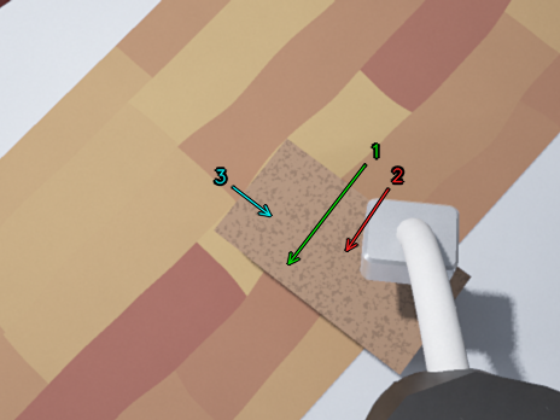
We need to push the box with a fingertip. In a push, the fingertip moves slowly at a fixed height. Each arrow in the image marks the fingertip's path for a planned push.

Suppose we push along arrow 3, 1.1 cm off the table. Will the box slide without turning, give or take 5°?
Yes
